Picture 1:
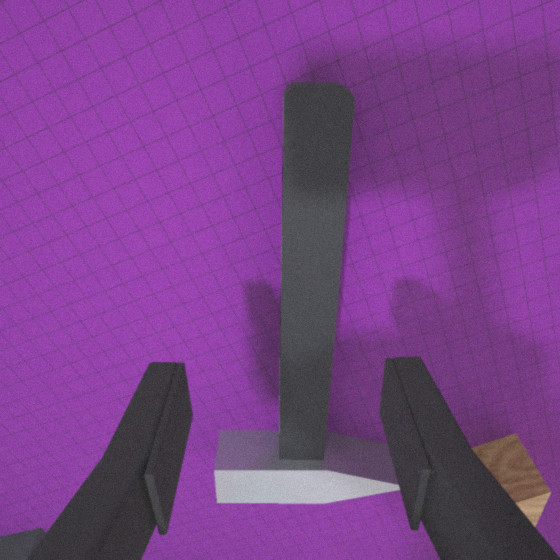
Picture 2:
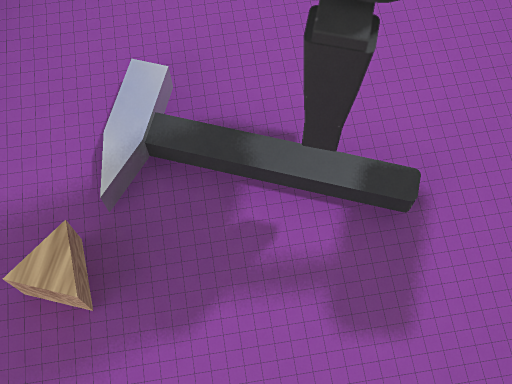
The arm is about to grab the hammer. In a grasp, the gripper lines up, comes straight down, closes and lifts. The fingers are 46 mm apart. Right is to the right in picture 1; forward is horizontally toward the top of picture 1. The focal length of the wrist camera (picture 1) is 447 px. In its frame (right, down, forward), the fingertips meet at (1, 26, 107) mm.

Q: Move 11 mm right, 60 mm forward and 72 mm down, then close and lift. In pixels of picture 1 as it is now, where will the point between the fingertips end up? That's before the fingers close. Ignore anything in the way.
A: (317, 85)

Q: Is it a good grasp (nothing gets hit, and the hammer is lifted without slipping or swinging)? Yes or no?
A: No

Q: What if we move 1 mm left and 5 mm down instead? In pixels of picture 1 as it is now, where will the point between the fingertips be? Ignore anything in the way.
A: (282, 372)

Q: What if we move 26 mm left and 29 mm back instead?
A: (189, 468)

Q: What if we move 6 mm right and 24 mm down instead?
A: (306, 329)
